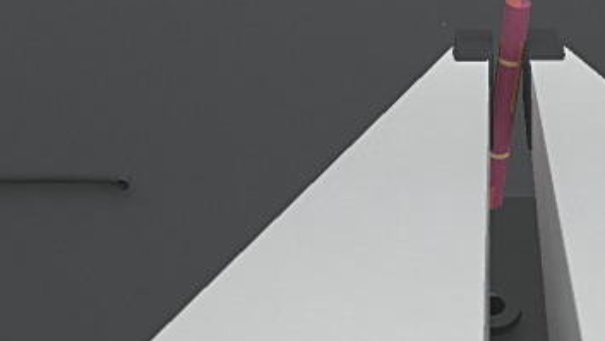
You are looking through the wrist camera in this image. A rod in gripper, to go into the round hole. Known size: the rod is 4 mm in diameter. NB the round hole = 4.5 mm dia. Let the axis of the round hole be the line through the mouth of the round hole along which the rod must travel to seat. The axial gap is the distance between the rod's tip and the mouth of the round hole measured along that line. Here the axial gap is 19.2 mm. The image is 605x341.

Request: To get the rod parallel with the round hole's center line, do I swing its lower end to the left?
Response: no
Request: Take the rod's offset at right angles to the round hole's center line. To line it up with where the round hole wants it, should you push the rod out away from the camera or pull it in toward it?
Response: Pull in
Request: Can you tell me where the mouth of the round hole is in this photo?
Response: (491, 304)
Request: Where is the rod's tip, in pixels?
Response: (489, 203)
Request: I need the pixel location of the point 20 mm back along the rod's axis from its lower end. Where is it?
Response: (504, 99)
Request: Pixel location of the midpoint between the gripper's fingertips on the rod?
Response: (507, 63)
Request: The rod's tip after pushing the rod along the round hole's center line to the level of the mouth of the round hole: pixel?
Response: (491, 295)
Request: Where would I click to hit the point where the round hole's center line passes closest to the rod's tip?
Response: (490, 211)
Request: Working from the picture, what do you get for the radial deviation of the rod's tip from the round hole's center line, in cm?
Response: 0.2
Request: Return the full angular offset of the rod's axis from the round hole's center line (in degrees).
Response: 7.6
